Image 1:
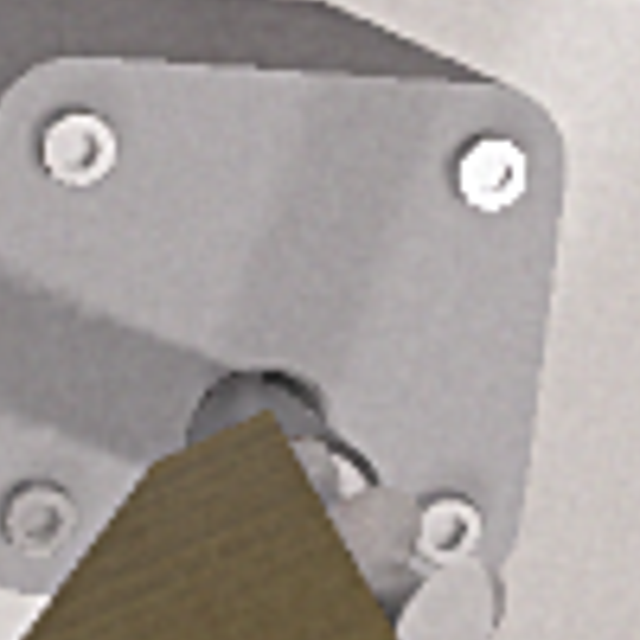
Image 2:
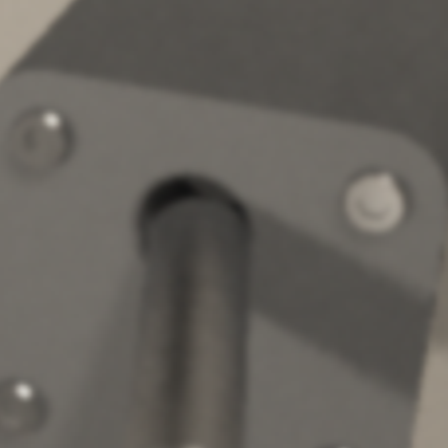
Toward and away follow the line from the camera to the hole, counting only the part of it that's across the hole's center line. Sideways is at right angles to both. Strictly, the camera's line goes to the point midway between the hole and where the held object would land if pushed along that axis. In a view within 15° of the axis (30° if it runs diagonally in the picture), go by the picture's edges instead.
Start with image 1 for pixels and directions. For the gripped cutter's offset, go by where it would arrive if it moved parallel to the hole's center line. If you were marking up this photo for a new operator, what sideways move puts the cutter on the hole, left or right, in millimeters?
Right, 0.9 mm

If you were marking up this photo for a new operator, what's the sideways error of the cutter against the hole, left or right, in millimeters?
Left, 0.9 mm

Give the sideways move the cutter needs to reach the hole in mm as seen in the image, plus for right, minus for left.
+0.9 mm

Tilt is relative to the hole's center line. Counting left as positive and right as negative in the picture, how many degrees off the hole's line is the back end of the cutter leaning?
8°

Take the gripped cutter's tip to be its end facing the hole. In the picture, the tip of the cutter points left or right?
right

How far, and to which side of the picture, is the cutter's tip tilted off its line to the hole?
8° to the right

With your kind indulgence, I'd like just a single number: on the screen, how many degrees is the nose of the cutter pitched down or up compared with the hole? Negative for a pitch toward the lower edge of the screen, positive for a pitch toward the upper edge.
-11°

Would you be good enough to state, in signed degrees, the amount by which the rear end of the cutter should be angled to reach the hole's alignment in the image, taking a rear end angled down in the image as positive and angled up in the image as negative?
+11°

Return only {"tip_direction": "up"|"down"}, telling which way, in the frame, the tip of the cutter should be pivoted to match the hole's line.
{"tip_direction": "up"}
